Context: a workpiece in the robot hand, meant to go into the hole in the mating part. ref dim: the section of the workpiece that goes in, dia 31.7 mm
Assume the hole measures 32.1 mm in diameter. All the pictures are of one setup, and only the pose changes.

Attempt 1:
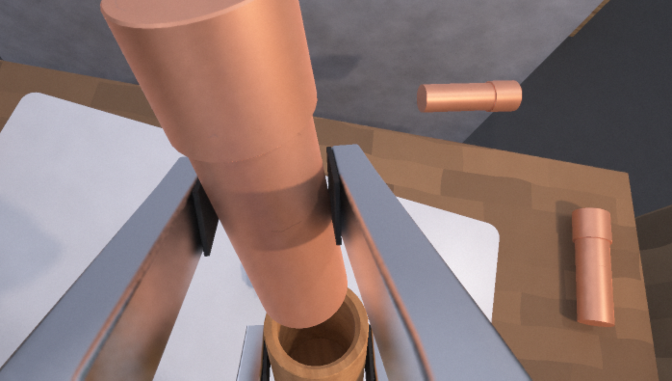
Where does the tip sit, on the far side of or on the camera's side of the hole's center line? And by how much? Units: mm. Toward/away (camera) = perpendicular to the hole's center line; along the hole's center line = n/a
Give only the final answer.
0.2 mm to the camera's side
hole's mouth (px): x=316, y=323
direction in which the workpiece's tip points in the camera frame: [0.15, 0.70, 0.70]

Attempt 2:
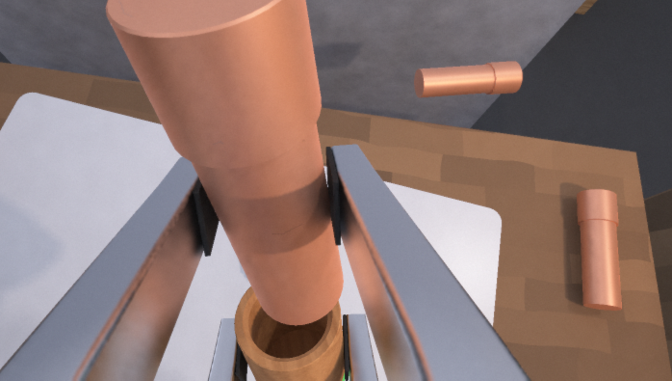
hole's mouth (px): x=287, y=315
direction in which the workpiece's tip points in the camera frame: [0.12, 0.68, 0.72]

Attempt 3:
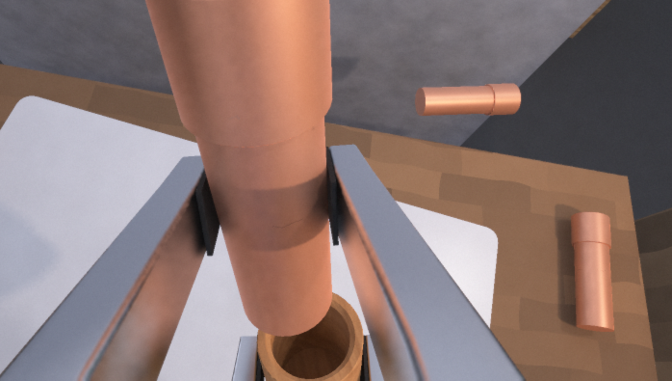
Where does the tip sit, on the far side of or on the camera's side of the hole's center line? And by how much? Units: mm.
1.5 mm to the far side
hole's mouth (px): x=310, y=335
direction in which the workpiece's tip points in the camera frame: [0.04, 0.76, 0.65]

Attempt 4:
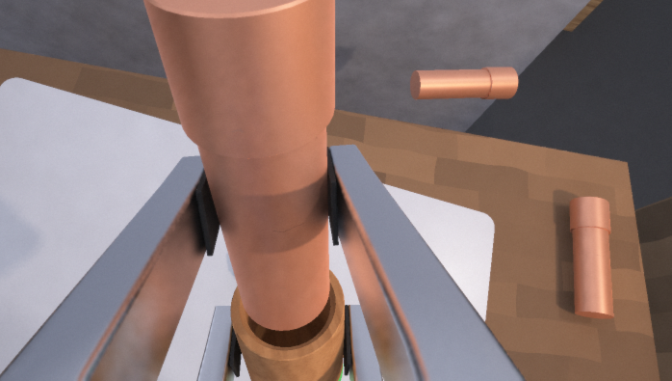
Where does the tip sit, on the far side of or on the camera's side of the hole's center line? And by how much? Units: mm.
0.0 mm
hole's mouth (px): x=287, y=302
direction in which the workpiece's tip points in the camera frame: [0.02, 0.72, 0.69]
